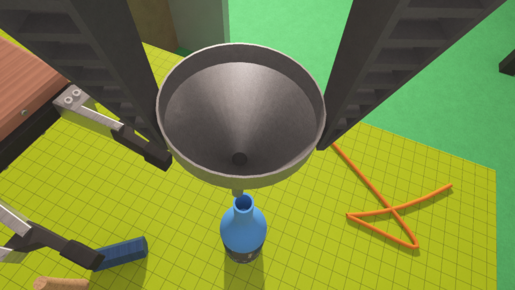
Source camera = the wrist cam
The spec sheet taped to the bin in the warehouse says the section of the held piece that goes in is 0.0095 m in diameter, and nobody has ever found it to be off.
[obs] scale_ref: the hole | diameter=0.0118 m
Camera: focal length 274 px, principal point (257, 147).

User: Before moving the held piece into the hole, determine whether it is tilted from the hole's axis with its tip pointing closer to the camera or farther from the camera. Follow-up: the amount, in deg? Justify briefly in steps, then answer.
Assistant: If it were straight, the held piece would be seen about 20° from end-on
It's seen about 20° from end-on
Its upper end leans 20 - 20 = 0°
Answer: 0°

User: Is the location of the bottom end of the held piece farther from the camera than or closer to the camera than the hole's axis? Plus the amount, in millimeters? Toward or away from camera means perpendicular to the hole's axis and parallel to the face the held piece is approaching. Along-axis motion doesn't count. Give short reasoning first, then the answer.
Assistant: Tip at (237, 192), hole at (243, 202)
Gap along the axis ≈ 11.7 mm
Pushed straight in, it lands at (237, 198)
Its miss has a component of 4.7 px farther from the camera
Scale that way ≈ 1.38 px/mm
Offset = 4.7 / 1.38 = 3.4 mm
Answer: 3.4 mm farther

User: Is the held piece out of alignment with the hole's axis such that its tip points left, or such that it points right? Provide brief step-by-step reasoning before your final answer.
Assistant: Tip at (237, 192)
50 mm back along its center line: (239, 157)
If it were straight, that would be at (235, 157)
The difference has a component of 4.1 px right
At about 1.98 px/mm, that's 4.1 / 1.98 = 2.1 mm
Its upper end leans asin(2.1 / 50) = 2° that way, so its tip points left
Answer: Left

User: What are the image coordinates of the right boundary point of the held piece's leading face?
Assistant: (243, 192)

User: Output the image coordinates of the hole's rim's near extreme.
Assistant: (243, 210)

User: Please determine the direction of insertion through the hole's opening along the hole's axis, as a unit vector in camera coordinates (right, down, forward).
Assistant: [-0.04, 0.49, 0.87]

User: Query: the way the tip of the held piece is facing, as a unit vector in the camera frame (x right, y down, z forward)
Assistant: [-0.09, 0.49, 0.87]

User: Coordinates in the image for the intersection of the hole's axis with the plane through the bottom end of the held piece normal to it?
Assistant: (243, 196)
